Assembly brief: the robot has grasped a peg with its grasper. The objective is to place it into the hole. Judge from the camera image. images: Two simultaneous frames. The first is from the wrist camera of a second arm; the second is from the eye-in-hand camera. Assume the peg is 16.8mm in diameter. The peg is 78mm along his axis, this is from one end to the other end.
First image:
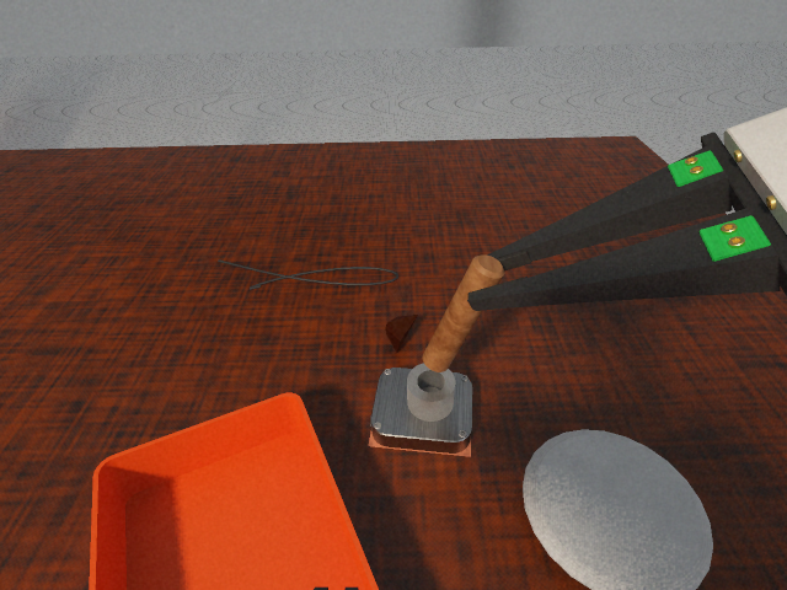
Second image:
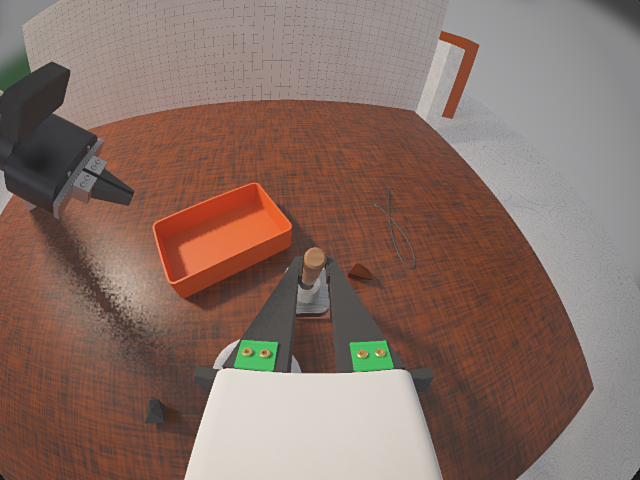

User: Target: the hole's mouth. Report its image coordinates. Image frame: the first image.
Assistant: (431, 381)
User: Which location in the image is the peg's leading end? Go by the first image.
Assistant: (434, 362)
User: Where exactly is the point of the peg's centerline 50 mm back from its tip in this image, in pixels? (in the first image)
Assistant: (467, 304)
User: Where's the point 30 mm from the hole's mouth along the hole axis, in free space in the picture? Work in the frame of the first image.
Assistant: (432, 349)
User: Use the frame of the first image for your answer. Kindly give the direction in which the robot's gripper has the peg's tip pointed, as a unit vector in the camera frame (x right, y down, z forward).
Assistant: [-0.30, 0.70, 0.65]
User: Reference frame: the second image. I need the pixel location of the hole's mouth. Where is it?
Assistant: (306, 283)
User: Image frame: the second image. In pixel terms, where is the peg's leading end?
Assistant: (309, 277)
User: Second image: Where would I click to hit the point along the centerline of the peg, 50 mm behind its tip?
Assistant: (312, 266)
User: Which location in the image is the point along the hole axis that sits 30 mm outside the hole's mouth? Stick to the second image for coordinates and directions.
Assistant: (306, 268)
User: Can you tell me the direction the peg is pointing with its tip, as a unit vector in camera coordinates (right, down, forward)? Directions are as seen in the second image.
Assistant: [-0.10, 0.36, 0.93]
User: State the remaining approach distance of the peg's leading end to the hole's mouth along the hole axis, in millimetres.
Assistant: 15 mm
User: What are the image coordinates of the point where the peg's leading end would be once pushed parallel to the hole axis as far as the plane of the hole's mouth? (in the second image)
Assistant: (308, 284)
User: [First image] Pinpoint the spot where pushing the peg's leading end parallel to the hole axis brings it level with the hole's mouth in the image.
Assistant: (434, 378)
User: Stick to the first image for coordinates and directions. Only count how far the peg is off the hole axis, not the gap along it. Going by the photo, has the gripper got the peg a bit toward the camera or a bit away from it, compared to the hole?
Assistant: A bit away from the camera, 2 mm.
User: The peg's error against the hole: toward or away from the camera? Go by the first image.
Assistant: Away
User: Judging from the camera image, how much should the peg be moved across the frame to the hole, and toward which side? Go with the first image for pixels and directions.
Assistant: 2 mm toward the left
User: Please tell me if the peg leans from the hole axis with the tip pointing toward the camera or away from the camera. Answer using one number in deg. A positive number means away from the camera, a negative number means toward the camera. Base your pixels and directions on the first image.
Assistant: -2
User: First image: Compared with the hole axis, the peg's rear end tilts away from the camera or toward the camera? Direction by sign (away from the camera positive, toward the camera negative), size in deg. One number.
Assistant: 2
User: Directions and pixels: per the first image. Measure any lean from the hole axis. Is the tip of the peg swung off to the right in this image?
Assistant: No.
